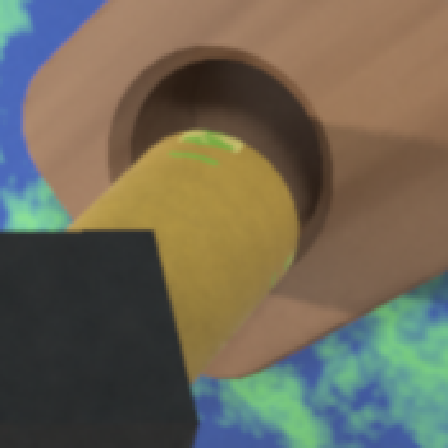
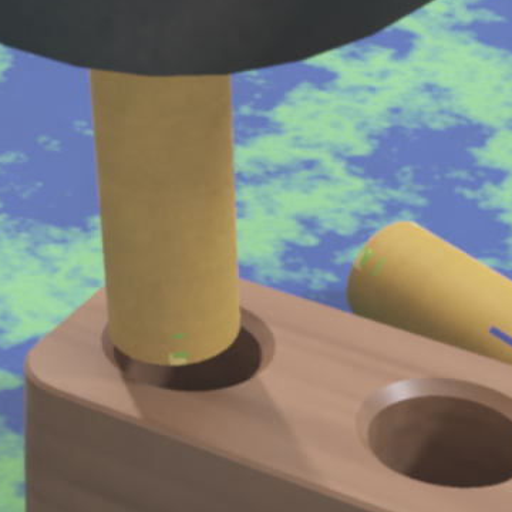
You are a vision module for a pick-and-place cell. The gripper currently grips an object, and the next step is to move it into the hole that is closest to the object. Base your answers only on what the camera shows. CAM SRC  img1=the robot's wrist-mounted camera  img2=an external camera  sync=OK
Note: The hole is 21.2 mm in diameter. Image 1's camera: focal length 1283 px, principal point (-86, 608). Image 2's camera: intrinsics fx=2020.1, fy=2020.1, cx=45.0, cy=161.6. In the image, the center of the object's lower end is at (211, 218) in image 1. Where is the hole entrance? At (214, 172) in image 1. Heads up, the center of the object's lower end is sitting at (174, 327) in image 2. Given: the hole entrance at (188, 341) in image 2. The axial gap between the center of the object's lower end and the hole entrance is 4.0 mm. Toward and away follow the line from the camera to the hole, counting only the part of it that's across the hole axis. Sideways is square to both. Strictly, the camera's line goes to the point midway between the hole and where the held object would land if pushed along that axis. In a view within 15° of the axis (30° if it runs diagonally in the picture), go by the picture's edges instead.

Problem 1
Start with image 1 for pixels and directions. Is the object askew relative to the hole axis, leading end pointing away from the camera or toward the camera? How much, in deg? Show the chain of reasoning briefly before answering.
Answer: If it were straight, the object would be seen about 35° from end-on
It's seen about 38° from end-on
Its rear end leans 38 - 35 = 3° away from the camera, so its leading end points toward the camera
=> toward, 3 degrees
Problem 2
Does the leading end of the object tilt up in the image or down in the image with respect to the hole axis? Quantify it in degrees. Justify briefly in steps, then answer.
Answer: Leading end at (211, 218)
10 mm back along its center line: (165, 268)
If it were straight, that would be at (163, 259)
The difference has a component of 7.8 px down in the image
At about 10.51 px/mm, that's 7.8 / 10.51 = 0.7 mm
Its rear end leans asin(0.7 / 10) = 4° that way, so its leading end points up in the image
=> up, 4 degrees
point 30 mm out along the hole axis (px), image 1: (56, 300)
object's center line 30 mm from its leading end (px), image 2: (163, 142)
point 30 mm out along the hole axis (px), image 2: (195, 154)
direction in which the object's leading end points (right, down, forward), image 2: [0.08, 0.86, 0.51]
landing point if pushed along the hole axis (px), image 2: (173, 351)
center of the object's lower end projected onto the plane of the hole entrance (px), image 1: (229, 203)
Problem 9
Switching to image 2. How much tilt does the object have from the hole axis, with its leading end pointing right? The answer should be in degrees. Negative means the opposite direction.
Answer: 4
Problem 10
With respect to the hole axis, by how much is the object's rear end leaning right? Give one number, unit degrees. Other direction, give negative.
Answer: -4
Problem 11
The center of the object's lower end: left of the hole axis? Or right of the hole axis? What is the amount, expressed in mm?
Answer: left, 2.1 mm
